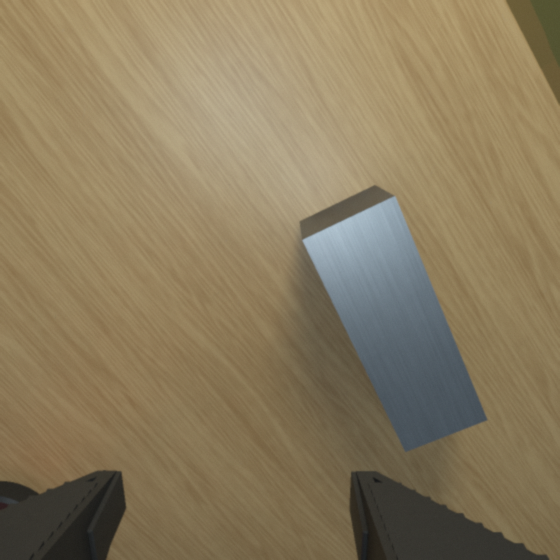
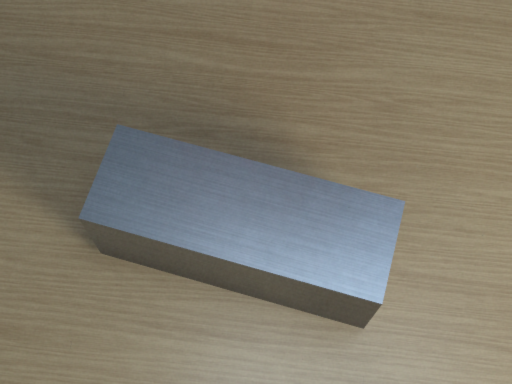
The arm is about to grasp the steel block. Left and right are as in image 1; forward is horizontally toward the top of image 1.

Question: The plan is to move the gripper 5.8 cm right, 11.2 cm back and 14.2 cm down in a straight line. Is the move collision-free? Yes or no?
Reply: Yes
